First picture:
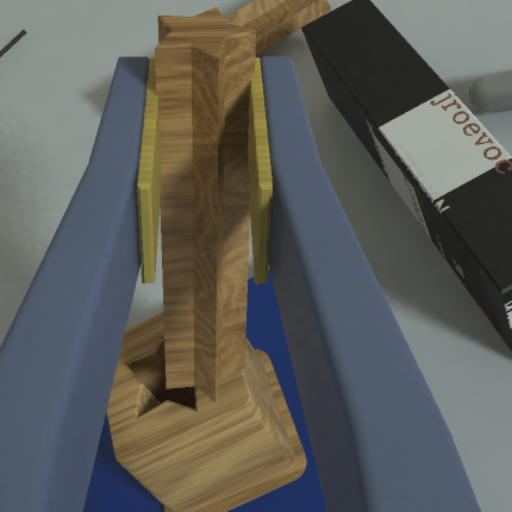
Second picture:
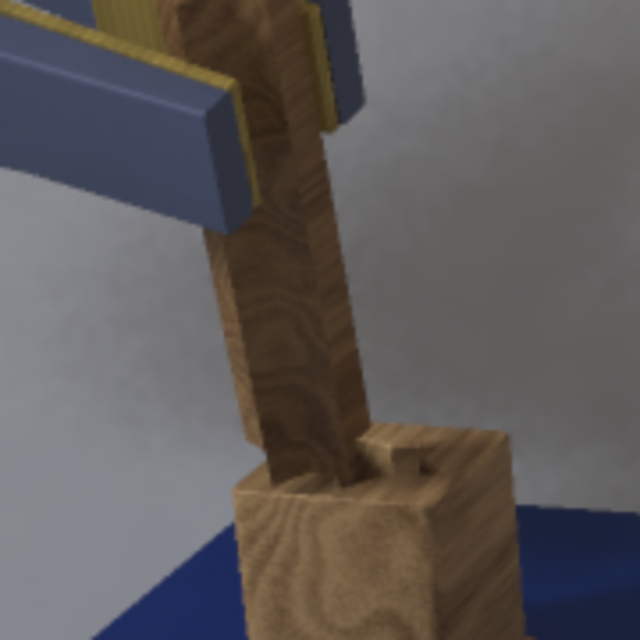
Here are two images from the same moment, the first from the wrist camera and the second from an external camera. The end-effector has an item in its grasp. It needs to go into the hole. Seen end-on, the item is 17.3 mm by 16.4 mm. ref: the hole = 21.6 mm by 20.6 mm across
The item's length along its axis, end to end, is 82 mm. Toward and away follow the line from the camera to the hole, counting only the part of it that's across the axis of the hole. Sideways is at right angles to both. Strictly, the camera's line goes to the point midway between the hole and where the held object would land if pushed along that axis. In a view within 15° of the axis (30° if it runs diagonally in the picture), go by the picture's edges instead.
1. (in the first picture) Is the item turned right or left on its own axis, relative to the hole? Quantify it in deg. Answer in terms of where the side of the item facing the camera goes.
14° left
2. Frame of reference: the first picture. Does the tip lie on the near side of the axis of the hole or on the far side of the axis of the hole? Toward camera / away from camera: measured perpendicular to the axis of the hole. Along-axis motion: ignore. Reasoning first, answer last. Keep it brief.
The first picture: tip at (201, 368), hole at (168, 371)
The second picture: tip at (310, 449), hole at (373, 459)
Let g be the gap along the axis, d the offset away from the first picture's camera, and s the offset to the right in the first picture
s ≈ 5.8 mm
In the first picture it looks -4.4 mm out along the axis: 0.57 g + 0.82 d - 0.02 s = -4.4
In the second picture it looks 2.1 mm out along the axis: 0.94 g - 0.02 d - 0.33 s = 2.1
Solving: g = 4.1 mm, d = -8.1 mm
=> near side
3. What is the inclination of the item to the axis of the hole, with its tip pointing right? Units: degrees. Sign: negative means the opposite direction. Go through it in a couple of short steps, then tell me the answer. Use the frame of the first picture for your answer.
Tip at (201, 368)
50 mm back along its center line: (201, 183)
If it were straight, that would be at (102, 238)
The difference has a component of 112.9 px right
At about 5.62 px/mm, that's 112.9 / 5.62 = 20.1 mm
Its upper end leans asin(20.1 / 50) = 24° that way, so its tip points left
=> -24
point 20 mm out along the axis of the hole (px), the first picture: (131, 326)
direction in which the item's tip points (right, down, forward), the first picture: [0.00, 0.86, 0.51]
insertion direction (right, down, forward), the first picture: [0.35, 0.68, 0.64]
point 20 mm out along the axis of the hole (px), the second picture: (361, 325)
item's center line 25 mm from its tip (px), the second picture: (284, 315)
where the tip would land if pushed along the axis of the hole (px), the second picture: (312, 476)
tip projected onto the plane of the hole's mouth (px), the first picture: (208, 377)
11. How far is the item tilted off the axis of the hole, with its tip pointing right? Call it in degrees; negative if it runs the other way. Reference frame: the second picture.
3
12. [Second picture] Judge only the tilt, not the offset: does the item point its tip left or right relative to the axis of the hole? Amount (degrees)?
3° right
